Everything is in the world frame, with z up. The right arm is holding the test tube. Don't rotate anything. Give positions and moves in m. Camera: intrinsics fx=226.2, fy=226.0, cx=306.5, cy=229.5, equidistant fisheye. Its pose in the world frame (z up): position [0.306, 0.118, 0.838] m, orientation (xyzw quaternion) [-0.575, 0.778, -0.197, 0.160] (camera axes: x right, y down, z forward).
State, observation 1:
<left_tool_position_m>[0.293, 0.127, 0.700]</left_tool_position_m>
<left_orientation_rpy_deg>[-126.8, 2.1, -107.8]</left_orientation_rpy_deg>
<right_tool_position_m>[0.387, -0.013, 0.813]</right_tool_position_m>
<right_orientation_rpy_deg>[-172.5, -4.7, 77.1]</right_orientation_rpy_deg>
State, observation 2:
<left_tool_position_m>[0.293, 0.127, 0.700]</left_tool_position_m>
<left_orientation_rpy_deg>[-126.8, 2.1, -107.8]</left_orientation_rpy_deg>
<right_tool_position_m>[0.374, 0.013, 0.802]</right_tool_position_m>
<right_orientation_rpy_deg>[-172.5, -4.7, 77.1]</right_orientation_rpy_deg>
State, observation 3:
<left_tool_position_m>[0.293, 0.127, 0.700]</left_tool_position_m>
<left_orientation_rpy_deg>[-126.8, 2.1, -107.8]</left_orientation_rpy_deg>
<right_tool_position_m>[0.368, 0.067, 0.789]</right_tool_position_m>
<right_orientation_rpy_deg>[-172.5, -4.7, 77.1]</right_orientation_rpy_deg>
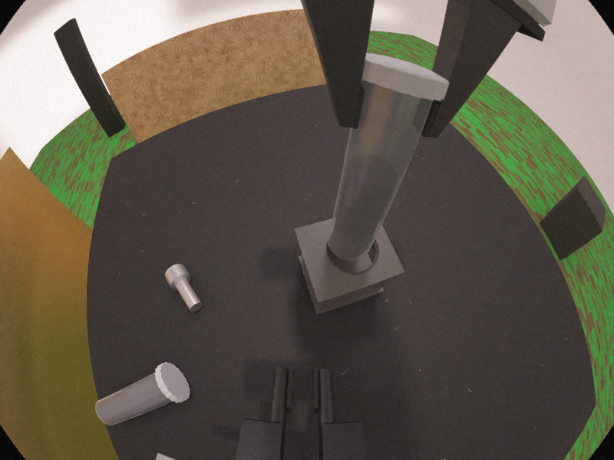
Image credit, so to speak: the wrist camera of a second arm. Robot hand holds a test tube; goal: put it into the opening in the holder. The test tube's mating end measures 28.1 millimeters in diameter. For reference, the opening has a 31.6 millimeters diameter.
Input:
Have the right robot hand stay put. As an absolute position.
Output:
[0.368, 0.067, 0.789]
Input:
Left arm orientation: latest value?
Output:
[-126.8, 2.1, -107.8]
